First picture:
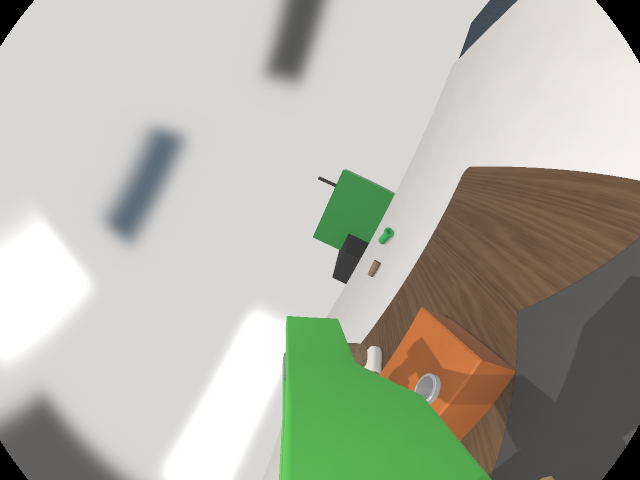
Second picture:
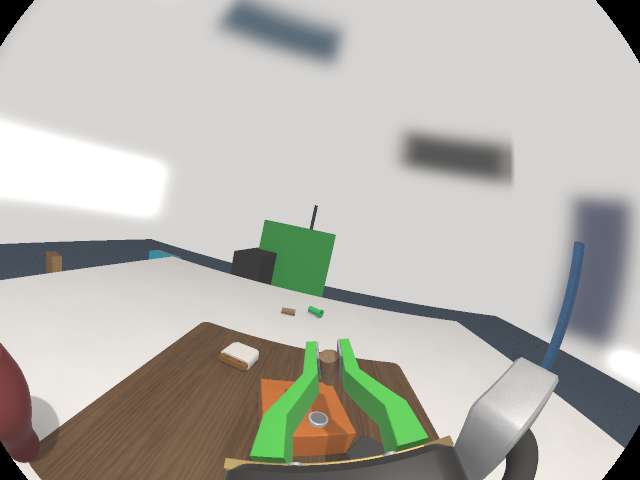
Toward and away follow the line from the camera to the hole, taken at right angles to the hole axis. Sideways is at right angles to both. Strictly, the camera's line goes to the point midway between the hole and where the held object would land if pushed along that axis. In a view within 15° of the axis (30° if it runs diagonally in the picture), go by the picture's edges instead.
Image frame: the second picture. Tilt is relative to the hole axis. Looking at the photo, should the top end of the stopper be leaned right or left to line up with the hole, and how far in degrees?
Right, 12°

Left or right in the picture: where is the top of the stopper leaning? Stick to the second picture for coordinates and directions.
Left

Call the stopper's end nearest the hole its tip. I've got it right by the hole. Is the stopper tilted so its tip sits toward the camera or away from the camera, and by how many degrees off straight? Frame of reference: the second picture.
Tip away from the camera, 19°

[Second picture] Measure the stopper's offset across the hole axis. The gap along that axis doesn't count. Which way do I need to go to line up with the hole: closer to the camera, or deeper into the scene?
Closer to the camera.

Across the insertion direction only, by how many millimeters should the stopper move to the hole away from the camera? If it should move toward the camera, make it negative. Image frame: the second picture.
-7.7 mm
